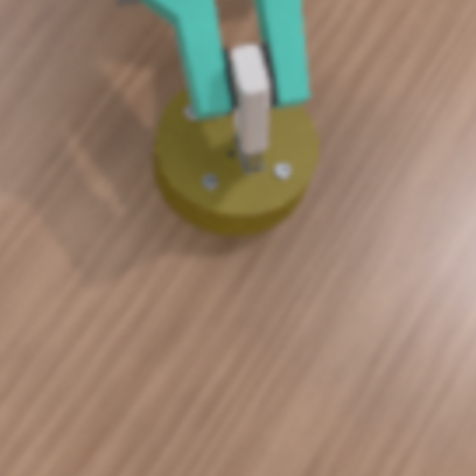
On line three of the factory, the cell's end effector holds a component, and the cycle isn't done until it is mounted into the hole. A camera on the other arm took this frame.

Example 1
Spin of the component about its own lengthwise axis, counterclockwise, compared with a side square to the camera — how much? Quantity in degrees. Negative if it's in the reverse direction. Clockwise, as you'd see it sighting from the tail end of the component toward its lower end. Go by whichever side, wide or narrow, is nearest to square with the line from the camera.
+13
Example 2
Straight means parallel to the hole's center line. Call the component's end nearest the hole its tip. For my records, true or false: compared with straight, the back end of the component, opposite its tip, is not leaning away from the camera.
True
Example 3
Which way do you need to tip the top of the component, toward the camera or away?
away
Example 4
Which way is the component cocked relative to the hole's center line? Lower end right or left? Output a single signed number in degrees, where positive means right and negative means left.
+7
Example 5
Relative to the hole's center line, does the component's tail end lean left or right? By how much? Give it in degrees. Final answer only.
left, 7 degrees
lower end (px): [249, 151]
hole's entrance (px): [249, 151]
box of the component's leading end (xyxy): [237, 131, 262, 170]
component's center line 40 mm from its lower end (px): [250, 78]
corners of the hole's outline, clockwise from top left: [236, 134], [252, 132], [262, 168], [245, 171]
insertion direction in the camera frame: [0.03, 0.44, 0.90]
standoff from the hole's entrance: 0.5 mm
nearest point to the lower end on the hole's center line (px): [249, 150]
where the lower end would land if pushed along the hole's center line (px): [249, 152]
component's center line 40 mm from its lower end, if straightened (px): [271, 73]
